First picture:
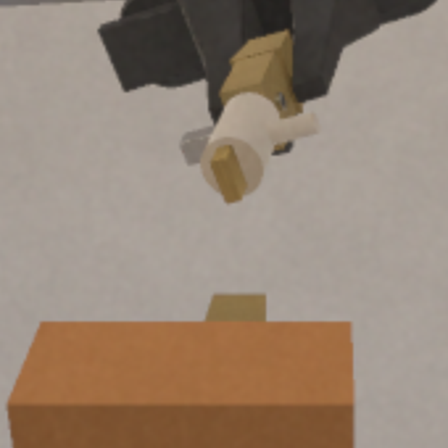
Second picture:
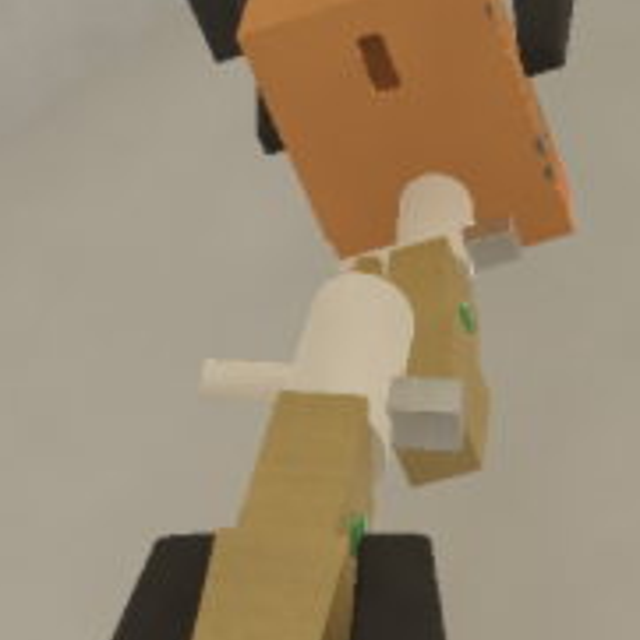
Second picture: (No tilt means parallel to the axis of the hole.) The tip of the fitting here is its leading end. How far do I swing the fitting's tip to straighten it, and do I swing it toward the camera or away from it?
3°, away from the camera
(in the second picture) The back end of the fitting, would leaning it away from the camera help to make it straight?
No
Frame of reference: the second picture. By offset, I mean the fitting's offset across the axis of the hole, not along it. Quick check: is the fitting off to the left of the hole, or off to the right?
It's off to the right.
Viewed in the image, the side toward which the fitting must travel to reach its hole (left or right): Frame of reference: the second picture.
Left
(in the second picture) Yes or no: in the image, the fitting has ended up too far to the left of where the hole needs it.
No
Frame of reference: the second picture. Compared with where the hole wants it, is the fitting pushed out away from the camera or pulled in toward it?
Pulled in
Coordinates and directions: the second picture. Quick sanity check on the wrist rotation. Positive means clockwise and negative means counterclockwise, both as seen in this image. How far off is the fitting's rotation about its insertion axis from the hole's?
18°
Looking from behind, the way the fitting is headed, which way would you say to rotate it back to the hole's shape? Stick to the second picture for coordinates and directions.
Counterclockwise.
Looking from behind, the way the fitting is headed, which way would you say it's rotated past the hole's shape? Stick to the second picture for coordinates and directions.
Clockwise.
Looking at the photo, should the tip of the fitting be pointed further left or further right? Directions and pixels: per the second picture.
It should be pointed further left.
